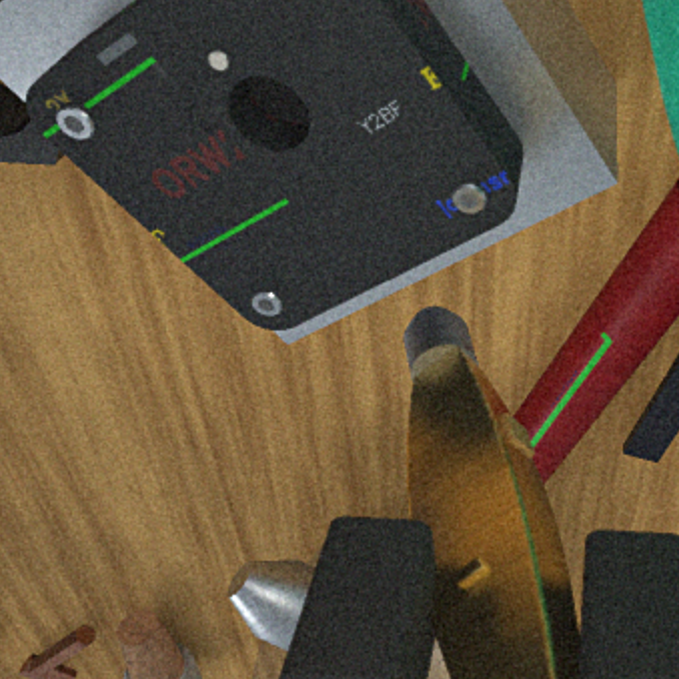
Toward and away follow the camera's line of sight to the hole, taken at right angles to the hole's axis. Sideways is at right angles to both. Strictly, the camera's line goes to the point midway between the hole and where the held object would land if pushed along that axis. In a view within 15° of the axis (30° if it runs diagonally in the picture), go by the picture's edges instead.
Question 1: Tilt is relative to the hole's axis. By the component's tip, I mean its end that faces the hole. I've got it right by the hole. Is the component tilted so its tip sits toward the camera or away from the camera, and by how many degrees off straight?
Tip away from the camera, 10°
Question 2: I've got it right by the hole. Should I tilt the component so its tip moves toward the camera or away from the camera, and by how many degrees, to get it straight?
Tip toward the camera, 10°
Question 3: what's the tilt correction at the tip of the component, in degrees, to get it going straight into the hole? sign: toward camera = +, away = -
+10°
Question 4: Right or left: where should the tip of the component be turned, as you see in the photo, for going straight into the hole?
right
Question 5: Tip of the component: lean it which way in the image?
Right
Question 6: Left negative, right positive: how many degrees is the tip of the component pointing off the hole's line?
-15°
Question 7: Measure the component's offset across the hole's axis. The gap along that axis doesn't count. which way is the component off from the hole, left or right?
right
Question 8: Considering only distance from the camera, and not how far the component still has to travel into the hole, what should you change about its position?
Move it closer to the camera
